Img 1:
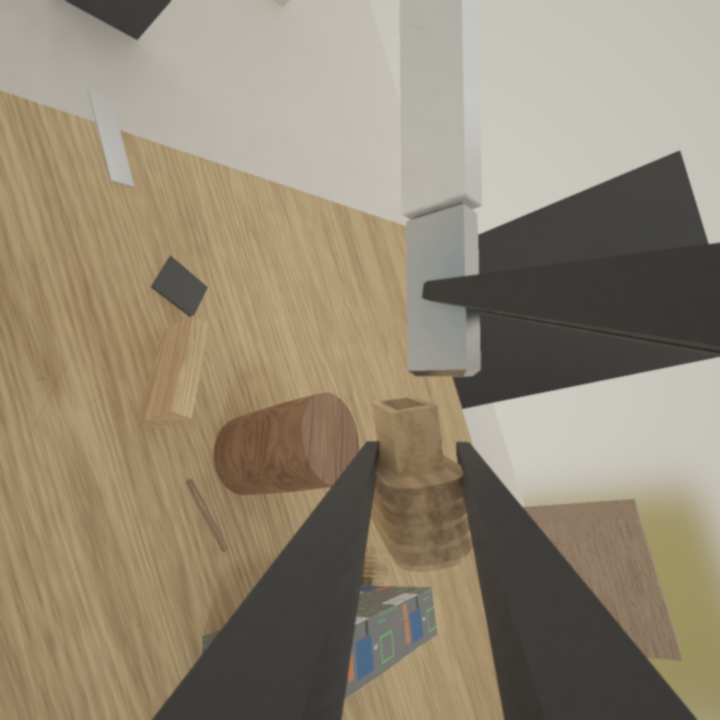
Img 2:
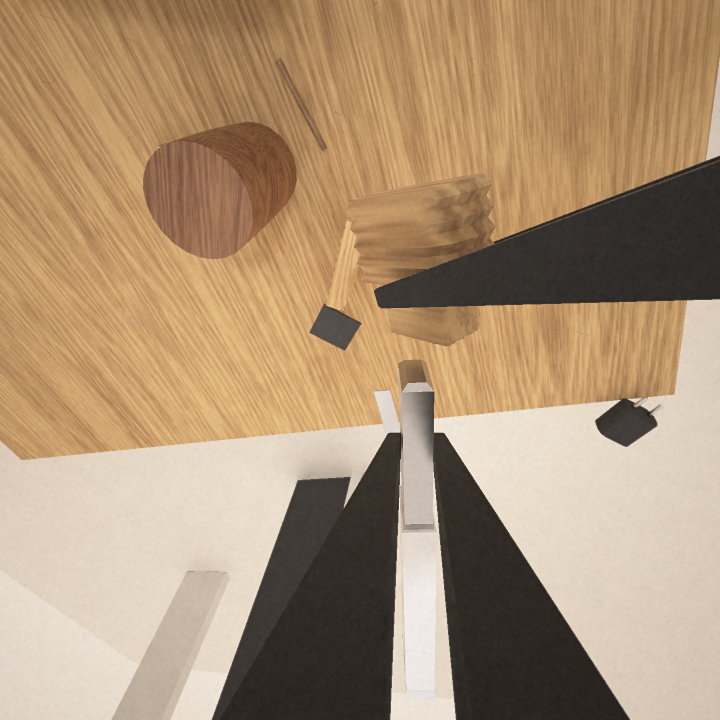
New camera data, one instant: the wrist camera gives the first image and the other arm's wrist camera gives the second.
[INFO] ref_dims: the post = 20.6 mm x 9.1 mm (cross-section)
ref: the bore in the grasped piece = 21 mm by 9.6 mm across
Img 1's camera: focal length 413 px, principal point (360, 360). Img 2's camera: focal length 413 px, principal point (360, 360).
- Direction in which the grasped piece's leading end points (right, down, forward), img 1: [-0.12, -0.99, -0.05]
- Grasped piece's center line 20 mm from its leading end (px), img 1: (409, 465)
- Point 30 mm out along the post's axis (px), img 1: (444, 473)

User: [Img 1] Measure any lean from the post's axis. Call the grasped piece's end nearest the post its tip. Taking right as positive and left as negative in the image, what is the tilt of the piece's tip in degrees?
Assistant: -6°

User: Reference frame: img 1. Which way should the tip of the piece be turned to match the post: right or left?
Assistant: Right
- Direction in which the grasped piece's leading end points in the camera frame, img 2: [0.21, 0.89, 0.40]

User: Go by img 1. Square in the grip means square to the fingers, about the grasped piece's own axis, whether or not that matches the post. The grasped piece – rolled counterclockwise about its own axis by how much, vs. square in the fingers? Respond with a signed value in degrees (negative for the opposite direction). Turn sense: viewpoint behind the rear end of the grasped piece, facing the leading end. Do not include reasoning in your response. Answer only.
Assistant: -18
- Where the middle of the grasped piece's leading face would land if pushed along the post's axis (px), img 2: (432, 355)
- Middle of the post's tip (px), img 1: (443, 376)
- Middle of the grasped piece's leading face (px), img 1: (402, 403)

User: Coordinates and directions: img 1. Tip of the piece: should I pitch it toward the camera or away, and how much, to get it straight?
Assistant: Away, 7°
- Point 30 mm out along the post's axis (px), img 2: (413, 271)

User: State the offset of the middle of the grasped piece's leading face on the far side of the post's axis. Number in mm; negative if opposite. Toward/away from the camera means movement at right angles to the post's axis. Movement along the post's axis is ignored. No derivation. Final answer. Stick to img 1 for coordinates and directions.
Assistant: 0.2
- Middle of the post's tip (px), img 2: (414, 370)

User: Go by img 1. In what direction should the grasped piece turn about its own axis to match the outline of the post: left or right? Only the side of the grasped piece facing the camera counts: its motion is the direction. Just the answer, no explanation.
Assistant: Right
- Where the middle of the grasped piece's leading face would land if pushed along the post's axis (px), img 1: (401, 376)
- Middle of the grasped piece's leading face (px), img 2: (433, 331)
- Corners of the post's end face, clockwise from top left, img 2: (404, 360), (420, 359), (426, 382), (408, 383)
